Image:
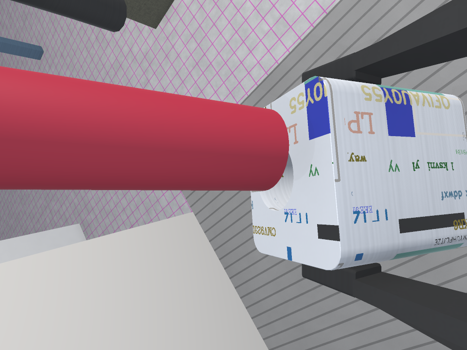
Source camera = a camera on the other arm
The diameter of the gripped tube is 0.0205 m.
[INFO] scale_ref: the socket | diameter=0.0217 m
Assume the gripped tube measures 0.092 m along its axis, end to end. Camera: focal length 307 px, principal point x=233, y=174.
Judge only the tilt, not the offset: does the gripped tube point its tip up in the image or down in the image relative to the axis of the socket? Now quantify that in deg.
3° down

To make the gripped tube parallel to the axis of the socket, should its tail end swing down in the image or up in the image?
down

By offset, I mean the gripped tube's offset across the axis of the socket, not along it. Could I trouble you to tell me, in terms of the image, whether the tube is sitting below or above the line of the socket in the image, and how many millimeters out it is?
Above, 7.1 mm

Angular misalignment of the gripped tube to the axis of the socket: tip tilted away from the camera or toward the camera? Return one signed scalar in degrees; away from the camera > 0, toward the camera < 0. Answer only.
5

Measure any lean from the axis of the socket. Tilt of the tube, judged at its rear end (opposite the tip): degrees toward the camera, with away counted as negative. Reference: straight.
5°

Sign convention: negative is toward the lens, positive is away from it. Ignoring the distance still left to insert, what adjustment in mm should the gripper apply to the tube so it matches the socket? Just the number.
14.2

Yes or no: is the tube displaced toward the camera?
Yes
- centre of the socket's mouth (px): x=273, y=175
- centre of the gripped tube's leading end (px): x=263, y=150
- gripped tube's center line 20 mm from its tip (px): x=187, y=144
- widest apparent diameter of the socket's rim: 70 px
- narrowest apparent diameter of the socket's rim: 36 px
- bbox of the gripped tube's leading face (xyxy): [242, 109, 288, 190]
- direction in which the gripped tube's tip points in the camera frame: [0.88, 0.03, 0.48]
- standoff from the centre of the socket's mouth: 11.4 mm
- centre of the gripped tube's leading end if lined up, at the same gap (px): x=239, y=176
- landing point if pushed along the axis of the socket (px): x=300, y=150
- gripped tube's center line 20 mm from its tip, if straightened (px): x=185, y=148
